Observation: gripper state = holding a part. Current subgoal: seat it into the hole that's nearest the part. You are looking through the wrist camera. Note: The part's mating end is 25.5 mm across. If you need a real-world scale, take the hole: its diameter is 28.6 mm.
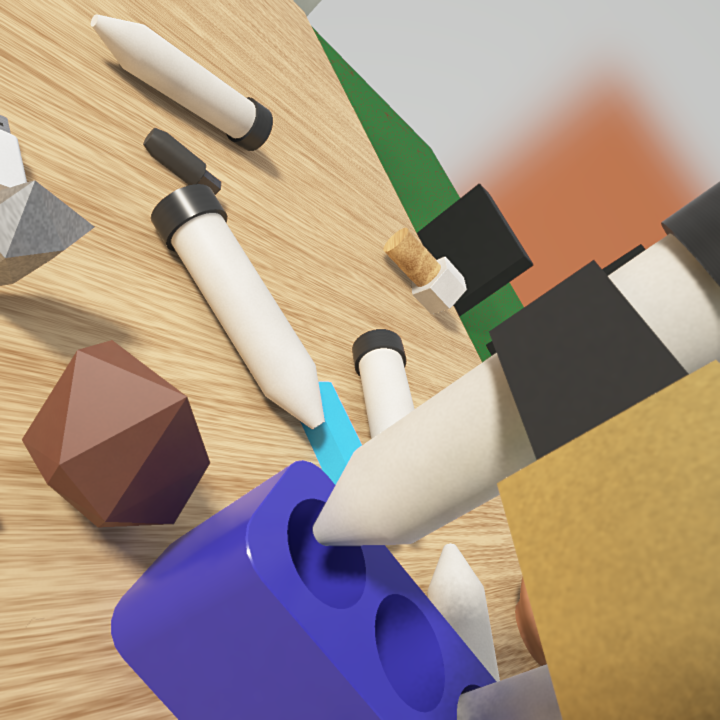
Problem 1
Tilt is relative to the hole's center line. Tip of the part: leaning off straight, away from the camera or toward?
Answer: Away
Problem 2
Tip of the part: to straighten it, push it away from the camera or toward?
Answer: Toward
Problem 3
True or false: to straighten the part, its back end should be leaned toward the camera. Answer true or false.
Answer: false
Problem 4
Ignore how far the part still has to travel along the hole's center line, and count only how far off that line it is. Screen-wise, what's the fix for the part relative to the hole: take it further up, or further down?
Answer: Take it further down on the screen.
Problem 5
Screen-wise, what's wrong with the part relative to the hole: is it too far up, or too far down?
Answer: It's too far up on the screen.
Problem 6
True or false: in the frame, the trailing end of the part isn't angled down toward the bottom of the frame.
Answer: True
